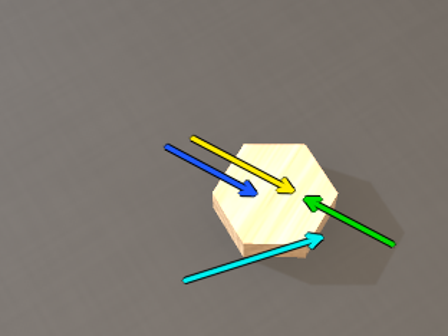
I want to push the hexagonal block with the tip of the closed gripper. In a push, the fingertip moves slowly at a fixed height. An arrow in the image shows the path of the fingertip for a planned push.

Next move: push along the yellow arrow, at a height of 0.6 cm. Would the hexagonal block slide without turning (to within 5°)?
No.
